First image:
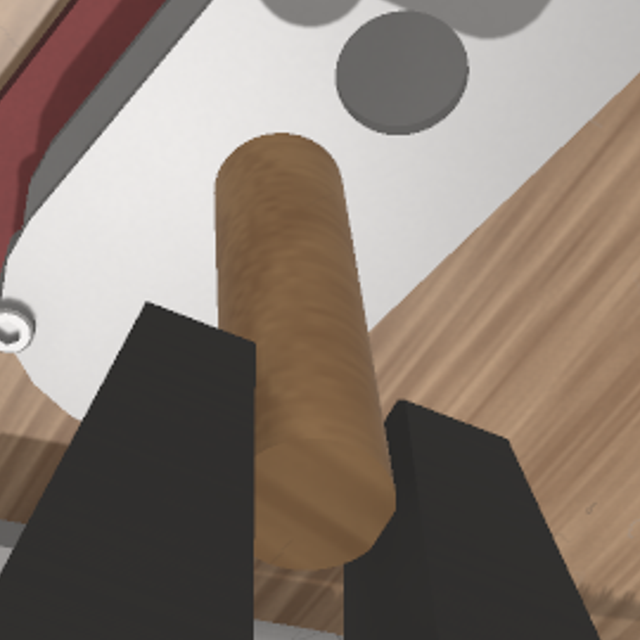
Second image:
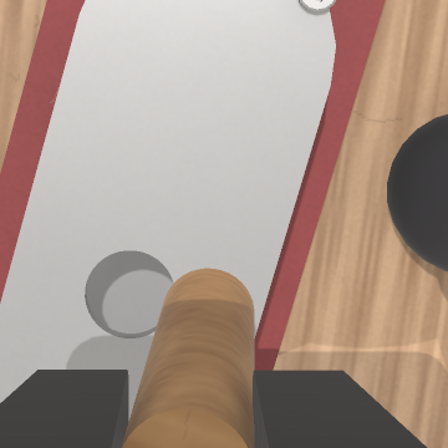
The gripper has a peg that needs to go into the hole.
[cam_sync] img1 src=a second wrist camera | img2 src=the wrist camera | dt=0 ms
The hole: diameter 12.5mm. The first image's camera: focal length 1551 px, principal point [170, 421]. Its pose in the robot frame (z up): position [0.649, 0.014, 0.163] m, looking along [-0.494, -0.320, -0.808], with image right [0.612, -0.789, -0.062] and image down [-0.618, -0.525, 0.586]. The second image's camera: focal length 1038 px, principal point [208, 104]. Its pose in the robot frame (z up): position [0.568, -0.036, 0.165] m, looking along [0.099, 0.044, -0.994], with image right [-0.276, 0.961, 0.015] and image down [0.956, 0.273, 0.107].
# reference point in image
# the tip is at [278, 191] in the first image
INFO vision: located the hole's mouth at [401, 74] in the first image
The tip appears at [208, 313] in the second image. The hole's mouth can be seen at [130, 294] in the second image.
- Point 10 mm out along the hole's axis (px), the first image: [408, 119]
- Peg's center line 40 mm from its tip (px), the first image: [309, 502]
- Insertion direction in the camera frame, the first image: [0.06, -0.59, 0.81]
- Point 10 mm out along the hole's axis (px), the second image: [125, 317]
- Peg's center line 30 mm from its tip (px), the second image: [193, 419]
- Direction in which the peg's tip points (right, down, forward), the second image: [0.04, -0.11, 0.99]
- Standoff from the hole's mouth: 23.5 mm
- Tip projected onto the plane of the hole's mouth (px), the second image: [205, 261]
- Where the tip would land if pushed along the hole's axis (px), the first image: [279, 76]

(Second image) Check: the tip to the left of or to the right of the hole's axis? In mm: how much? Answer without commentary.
Right, 10.0 mm

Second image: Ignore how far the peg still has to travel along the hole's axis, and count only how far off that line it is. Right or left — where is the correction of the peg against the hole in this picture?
Left

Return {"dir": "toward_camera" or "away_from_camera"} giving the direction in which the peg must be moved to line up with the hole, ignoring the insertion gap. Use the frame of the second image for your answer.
{"dir": "away_from_camera"}

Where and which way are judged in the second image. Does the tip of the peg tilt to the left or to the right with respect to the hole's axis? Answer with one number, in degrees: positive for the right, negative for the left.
3
